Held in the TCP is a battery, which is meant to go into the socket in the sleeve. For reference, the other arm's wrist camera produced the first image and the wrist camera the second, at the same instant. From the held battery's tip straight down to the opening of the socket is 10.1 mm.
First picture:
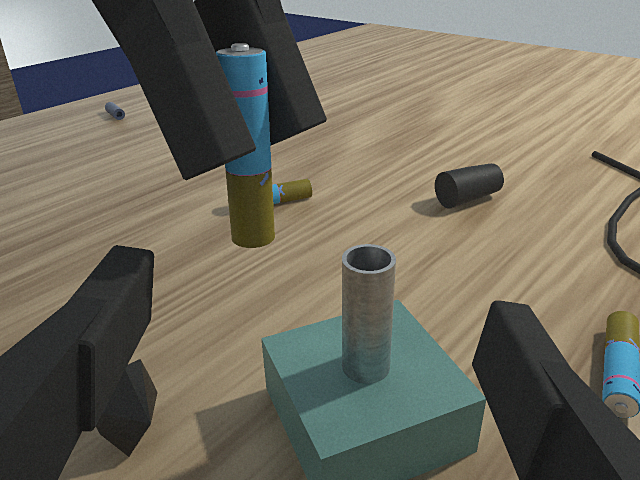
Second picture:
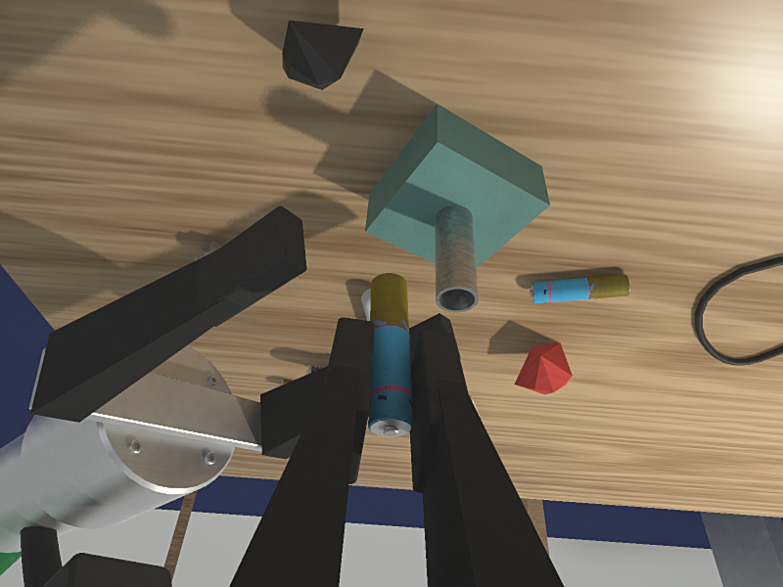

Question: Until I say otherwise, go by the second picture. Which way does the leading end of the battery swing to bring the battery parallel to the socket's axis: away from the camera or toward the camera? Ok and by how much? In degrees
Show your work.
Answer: Leading end at [388, 284]
30 mm back along its center line: [390, 375]
If it were straight, that would be at [382, 377]
The difference has a component of 1.4 px toward the camera
At about 1.94 px/mm, that's 1.4 / 1.94 = 0.7 mm
Its back end leans asin(0.7 / 30) = 1° that way, so its leading end points away from the camera
So: 1 deg toward
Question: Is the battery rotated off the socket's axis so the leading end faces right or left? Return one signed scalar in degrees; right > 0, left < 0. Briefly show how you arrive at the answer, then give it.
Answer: Leading end at [388, 284]
30 mm back along its center line: [390, 375]
If it were straight, that would be at [382, 377]
The difference has a component of 7.5 px right
At about 3.98 px/mm, that's 7.5 / 3.98 = 1.9 mm
Its back end leans asin(1.9 / 30) = 4° that way, so its leading end points left
So: -4
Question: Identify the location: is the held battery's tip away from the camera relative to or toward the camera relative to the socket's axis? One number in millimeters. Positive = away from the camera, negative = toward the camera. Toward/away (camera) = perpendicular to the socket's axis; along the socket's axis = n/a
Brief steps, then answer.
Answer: The second picture: leading end at [388, 284], socket at [456, 300]
The first picture: leading end at [253, 239], socket at [368, 258]
Let g be the gap along the axis, d the offset away from the second picture's camera, and s the offset to the right in the second picture
s ≈ -20.9 mm
In the second picture it looks -5.3 mm out along the axis: 0.8 g + 0.6 d + 0.05 s = -5.3
In the first picture it looks 3.9 mm out along the axis: 0.84 g - 0.26 d + 0.48 s = 3.9
Solving: g = 10.2 mm, d = -20.7 mm
So: -20.7
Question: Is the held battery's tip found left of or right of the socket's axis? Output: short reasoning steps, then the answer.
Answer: Leading end at [388, 284], socket at [456, 300]
Gap along the axis ≈ 10.1 mm
Pushed straight in, it lands at [390, 257]
Its miss has a component of 66.5 px left
Scale that way ≈ 3.19 px/mm
Offset = 66.5 / 3.19 = 20.8 mm
So: left
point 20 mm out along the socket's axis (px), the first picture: [370, 189]
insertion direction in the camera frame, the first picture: [0.02, 0.86, 0.52]
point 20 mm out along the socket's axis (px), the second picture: [458, 352]
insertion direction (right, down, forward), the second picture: [0.05, -0.79, 0.61]
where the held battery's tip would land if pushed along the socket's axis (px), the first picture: [256, 273]
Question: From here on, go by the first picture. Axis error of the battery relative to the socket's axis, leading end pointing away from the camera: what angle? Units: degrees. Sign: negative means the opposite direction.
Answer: -4
